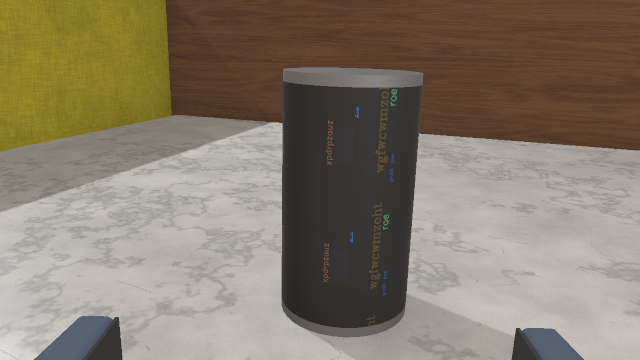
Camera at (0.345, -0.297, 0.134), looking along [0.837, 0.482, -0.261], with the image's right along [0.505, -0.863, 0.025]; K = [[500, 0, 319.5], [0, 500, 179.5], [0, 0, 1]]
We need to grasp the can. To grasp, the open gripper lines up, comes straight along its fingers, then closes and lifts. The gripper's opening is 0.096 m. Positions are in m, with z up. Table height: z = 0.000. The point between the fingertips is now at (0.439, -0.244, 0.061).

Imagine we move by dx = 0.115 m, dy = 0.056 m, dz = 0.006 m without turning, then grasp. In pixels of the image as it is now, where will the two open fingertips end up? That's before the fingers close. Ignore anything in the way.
(241, 183) and (437, 188)

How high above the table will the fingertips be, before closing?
0.067 m

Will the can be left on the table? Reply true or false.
false
